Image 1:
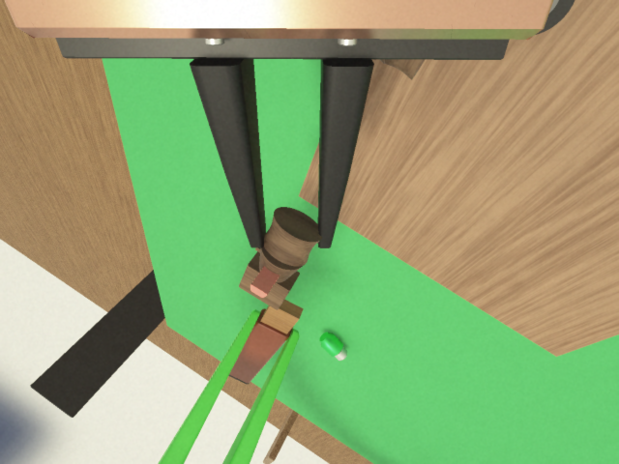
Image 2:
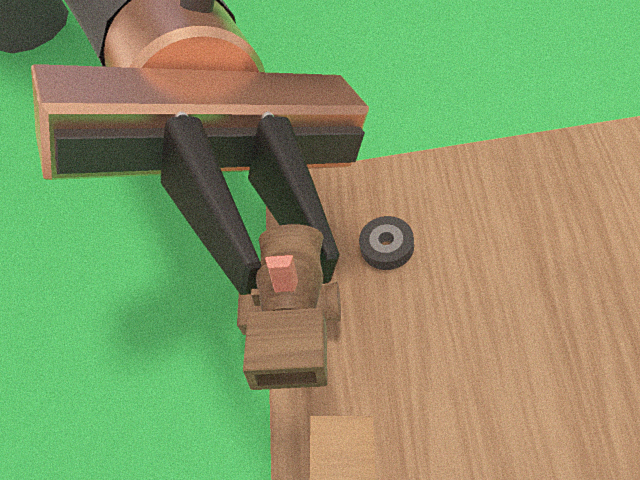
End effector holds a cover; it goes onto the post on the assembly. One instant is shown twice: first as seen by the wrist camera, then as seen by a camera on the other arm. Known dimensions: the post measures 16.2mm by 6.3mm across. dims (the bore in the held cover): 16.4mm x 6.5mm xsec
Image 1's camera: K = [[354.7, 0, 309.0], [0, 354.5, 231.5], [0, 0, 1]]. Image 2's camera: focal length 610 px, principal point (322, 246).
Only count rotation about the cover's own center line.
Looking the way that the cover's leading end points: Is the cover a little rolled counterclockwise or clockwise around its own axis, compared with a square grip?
Clockwise
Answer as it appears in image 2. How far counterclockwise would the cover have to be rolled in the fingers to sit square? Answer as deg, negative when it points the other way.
-23
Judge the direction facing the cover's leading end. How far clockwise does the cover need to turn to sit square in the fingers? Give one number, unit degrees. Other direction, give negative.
23
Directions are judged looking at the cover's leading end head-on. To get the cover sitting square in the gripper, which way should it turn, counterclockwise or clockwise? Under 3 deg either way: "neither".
Clockwise
